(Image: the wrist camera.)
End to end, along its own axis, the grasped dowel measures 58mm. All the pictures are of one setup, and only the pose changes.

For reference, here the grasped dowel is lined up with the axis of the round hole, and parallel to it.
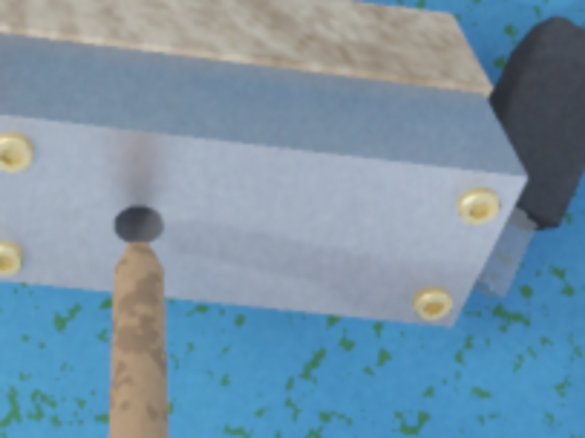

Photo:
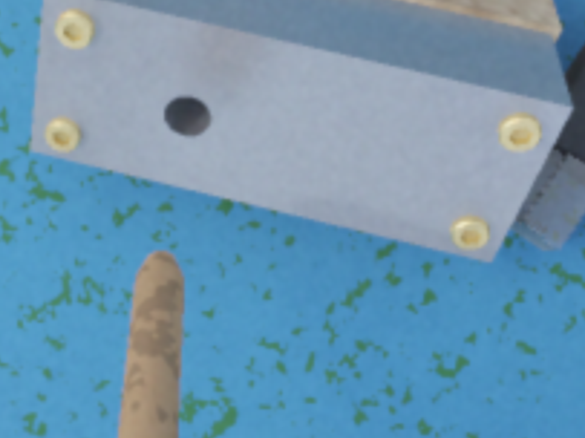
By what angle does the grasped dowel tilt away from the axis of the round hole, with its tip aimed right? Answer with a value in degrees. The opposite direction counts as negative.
-7.1
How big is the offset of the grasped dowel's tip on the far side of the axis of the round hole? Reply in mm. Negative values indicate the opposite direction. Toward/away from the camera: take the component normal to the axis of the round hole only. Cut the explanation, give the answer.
+9.0
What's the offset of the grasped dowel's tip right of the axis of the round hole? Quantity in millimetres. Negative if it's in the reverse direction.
+2.3
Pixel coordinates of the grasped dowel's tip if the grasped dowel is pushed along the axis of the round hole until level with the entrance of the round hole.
(188, 164)

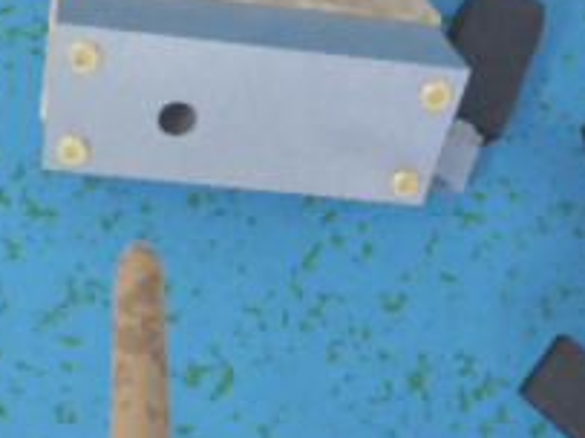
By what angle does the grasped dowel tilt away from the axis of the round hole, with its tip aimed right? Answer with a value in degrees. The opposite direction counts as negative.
+3.0
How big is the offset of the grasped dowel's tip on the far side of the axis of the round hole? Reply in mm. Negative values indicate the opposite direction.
-7.4
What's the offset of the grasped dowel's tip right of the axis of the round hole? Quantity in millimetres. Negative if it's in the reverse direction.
-8.8
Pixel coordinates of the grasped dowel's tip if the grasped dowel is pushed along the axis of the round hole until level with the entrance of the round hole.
(127, 90)
